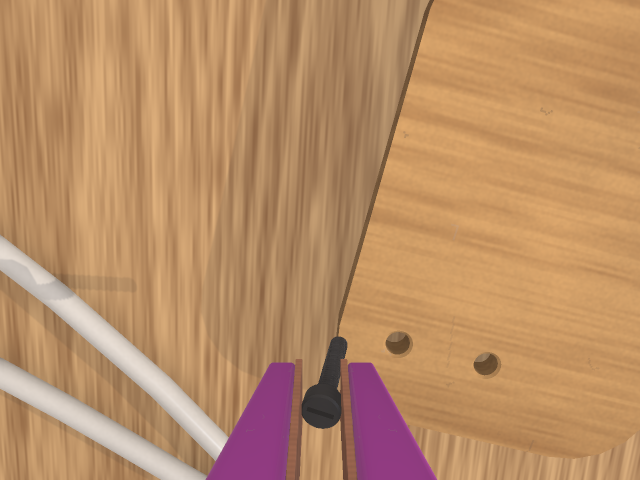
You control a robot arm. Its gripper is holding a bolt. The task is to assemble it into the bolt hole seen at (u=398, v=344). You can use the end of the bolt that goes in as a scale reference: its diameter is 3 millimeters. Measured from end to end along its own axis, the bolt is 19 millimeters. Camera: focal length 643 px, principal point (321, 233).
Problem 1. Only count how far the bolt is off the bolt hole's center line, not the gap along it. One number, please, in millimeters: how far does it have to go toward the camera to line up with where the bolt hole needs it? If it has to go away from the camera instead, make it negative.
-5 mm
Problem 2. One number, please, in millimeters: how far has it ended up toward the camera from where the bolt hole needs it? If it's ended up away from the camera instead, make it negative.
+5 mm
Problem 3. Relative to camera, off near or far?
Near
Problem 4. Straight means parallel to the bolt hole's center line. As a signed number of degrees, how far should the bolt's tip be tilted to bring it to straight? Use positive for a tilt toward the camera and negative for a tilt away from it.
-4°
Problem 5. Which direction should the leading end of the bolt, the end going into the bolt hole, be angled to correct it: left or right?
left
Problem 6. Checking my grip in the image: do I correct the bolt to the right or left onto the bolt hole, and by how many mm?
Right, 10 mm
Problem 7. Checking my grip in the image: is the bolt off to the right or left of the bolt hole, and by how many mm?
Left, 10 mm
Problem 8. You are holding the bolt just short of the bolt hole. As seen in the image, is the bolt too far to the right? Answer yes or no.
No
